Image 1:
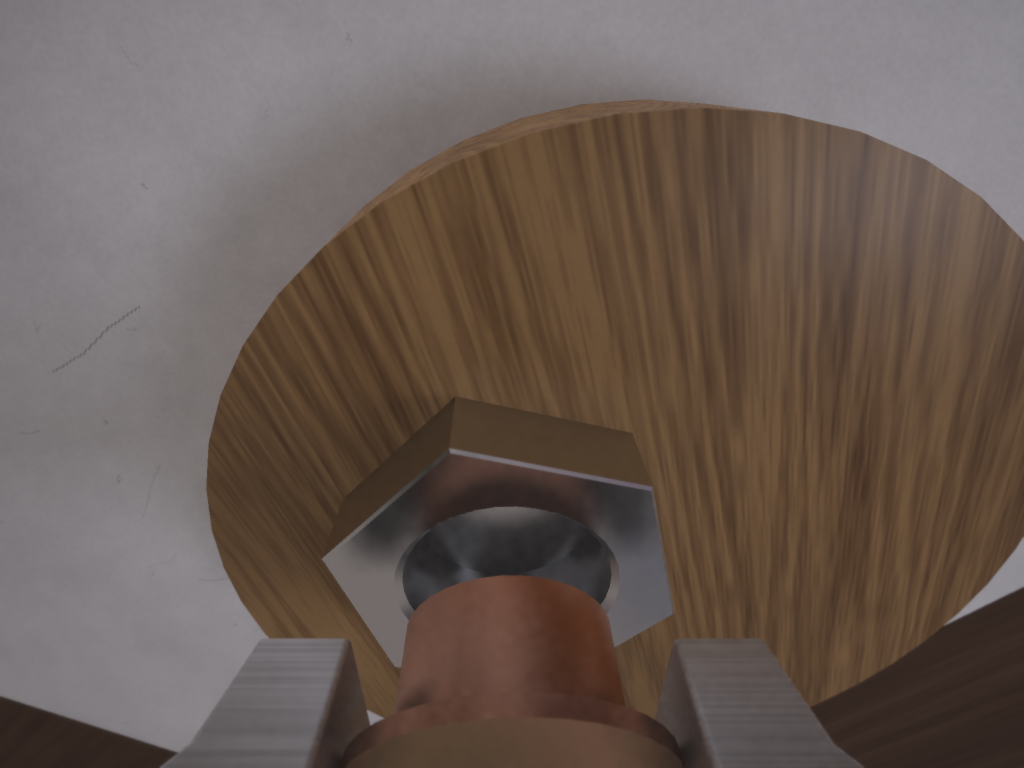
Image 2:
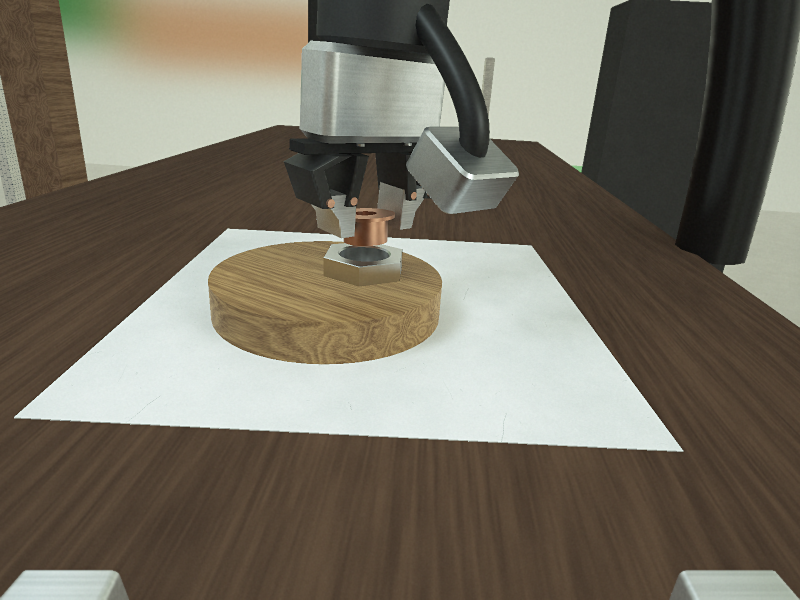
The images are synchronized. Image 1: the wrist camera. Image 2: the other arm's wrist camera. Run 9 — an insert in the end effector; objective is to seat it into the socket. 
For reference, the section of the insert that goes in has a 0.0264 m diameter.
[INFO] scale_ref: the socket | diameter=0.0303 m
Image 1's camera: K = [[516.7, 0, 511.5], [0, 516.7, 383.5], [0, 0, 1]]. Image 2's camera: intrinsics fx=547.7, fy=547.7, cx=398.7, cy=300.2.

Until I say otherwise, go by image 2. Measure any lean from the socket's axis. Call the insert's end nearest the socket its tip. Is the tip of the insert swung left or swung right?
It's swung right.
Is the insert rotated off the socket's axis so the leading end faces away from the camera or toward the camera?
toward
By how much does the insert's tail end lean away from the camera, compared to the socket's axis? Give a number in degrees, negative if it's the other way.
4
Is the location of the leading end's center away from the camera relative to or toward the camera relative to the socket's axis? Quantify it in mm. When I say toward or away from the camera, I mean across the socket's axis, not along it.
toward, 0.5 mm
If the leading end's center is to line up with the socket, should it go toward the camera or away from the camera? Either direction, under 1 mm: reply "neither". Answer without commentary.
neither
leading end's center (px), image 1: (508, 636)
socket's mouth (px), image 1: (507, 589)
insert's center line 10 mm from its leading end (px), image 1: (510, 721)
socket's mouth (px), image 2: (364, 252)
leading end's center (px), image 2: (365, 240)
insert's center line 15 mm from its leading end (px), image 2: (365, 216)
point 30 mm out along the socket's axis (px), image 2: (366, 204)
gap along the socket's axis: 7.7 mm
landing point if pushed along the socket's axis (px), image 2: (365, 253)
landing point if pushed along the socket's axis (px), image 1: (507, 586)
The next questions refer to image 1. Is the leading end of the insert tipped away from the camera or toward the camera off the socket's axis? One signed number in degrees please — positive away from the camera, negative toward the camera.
-4
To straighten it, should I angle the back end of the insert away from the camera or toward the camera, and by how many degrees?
Toward the camera, 4 degrees
